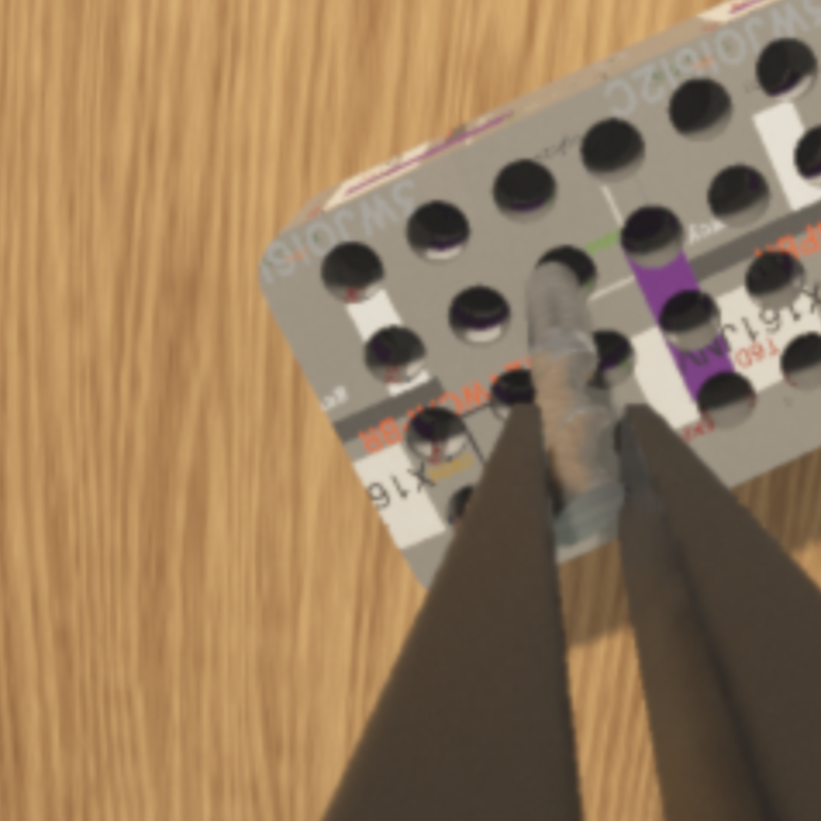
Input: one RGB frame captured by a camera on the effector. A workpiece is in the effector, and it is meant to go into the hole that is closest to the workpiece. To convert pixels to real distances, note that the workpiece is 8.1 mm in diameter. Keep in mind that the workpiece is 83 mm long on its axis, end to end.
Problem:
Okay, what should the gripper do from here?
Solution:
Move the workpiece 2.1 mm right and 1.0 mm up in the image. Then slide it straight in.
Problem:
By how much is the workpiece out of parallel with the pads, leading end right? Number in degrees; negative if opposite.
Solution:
0
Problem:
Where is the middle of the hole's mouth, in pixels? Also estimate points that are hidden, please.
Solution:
(565, 276)
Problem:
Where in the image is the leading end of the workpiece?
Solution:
(552, 288)
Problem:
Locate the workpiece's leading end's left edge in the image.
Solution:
(530, 288)
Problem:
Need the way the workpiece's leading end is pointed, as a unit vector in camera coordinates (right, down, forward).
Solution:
[0.00, -0.21, 0.98]
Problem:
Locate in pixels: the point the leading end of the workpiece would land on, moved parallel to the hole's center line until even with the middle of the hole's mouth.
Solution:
(551, 283)
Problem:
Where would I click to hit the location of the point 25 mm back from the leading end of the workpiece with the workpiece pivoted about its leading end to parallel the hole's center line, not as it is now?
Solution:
(559, 333)
